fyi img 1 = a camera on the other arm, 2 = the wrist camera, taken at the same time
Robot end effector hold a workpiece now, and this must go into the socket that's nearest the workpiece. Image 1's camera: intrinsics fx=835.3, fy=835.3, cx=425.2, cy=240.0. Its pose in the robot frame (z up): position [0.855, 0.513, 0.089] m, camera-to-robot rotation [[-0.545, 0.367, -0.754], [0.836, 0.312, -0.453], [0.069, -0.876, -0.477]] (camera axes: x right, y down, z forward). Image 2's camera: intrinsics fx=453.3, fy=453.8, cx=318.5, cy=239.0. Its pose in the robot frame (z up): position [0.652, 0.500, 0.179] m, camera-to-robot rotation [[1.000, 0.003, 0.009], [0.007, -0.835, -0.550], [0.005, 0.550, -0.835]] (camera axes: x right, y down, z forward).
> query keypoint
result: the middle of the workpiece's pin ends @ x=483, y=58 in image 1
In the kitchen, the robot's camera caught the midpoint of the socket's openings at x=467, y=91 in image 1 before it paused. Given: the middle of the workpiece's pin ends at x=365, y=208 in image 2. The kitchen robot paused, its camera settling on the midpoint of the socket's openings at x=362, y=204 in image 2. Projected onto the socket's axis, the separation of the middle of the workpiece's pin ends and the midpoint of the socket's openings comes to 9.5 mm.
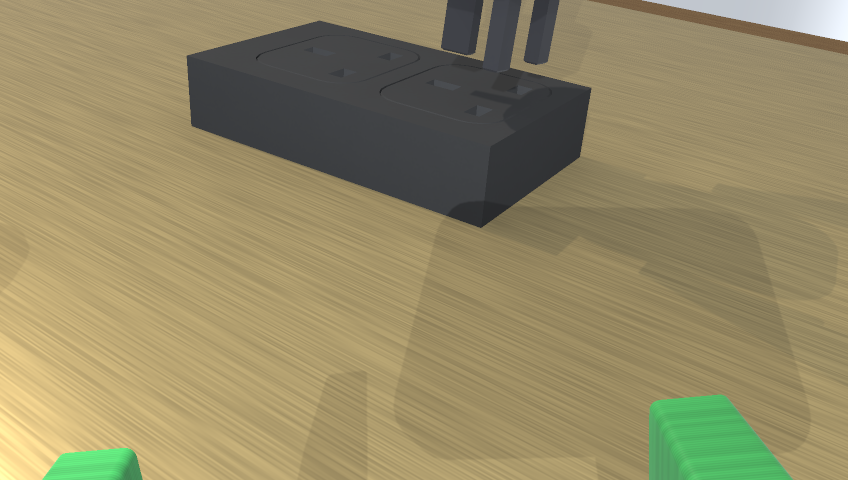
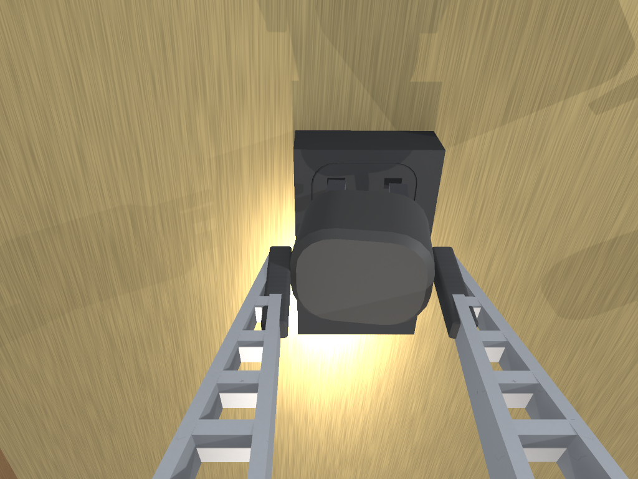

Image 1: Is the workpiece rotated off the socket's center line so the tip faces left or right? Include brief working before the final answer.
Tip at x=483, y=58
10 mm back along its center line: x=489, y=18
If it were straight, that would be at x=487, y=18
The difference has a component of 2.5 px right
At about 4.05 px/mm, that's 2.5 / 4.05 = 0.6 mm
Its rear end leans asin(0.6 / 10) = 3° that way, so its tip points left
Answer: Left
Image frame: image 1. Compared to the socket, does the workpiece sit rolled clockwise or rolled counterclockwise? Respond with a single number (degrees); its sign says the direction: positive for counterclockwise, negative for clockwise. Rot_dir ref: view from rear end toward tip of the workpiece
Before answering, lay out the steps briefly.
Across its tip, its midline runs from x=444, y=48 to x=523, y=68
Matched to the socket, that would run from x=444, y=48 to x=523, y=68
So it's rolled about 0°
Answer: 0
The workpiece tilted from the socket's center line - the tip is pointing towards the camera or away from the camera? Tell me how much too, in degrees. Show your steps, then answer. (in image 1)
If it were straight, the workpiece would be seen about 74° from end-on
It's seen about 81° from end-on
Its rear end leans 81 - 74 = 7° away from the camera, so its tip points towards the camera
Answer: Towards, 7°
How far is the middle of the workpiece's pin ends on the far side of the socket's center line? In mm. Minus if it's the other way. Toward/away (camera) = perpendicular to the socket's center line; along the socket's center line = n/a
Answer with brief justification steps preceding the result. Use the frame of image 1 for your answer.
Image 1: tip at x=483, y=58, socket at x=467, y=91
Image 2: tip at x=365, y=208, socket at x=362, y=204
Let g be the gap along the axis, d the offset away from image 1's camera, and s the offset to the right in image 1
s ≈ 3.1 mm
In image 1 it looks 8.5 mm out along the axis: 0.95 g + 0.31 d = 8.5
In image 2 it looks 0.8 mm across the axis (right is positive): -0.96 d - 0.28 s = 0.8
Solving: g = 9.5 mm, d = -1.7 mm
Answer: -1.7
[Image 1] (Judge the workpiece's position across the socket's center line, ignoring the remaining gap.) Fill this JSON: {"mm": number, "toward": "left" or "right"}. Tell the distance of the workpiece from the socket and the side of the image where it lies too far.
{"mm": 3.1, "toward": "right"}
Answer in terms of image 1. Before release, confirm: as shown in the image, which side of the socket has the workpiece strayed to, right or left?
Right
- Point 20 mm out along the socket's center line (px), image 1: x=475, y=13
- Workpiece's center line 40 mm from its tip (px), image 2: x=360, y=273
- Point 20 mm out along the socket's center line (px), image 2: x=367, y=231
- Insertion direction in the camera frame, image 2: [-0.01, -0.55, 0.84]
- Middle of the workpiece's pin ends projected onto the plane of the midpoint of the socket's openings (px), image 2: x=363, y=196
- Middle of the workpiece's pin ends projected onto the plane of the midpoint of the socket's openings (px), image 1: x=479, y=94
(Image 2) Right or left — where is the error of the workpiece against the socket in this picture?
Right
